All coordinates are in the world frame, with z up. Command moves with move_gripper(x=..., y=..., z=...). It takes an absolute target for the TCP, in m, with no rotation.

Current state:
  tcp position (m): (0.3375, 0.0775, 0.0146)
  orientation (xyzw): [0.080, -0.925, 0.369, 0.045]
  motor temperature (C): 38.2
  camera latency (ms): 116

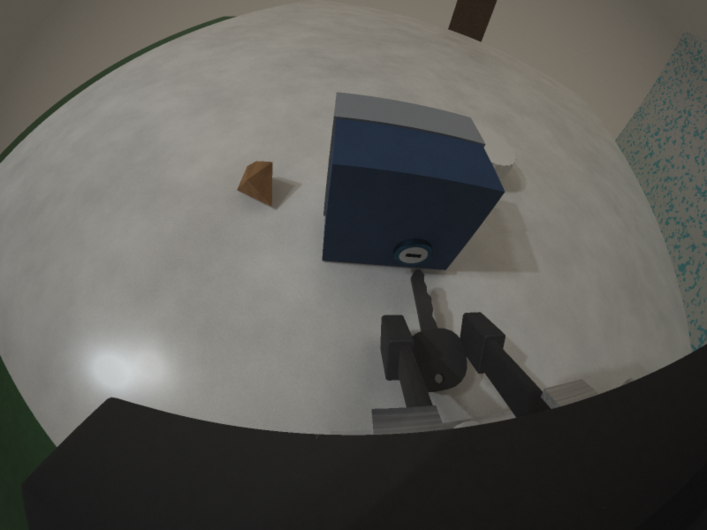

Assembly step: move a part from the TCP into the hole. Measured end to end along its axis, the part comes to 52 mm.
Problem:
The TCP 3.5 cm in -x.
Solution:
move_gripper(x=0.3025, y=0.0775, z=0.0146)
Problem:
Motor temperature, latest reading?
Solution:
38.2 C
